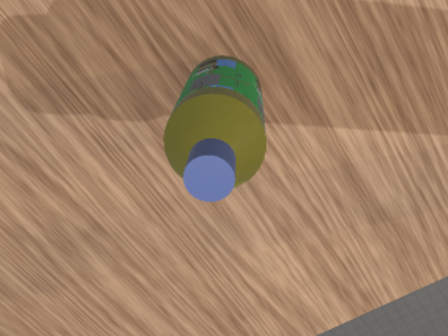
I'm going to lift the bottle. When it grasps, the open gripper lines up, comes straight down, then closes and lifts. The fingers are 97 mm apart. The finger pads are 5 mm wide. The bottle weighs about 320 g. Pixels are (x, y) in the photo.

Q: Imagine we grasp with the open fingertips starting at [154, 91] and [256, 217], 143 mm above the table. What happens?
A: It's held firmly, and lifts cleanly.
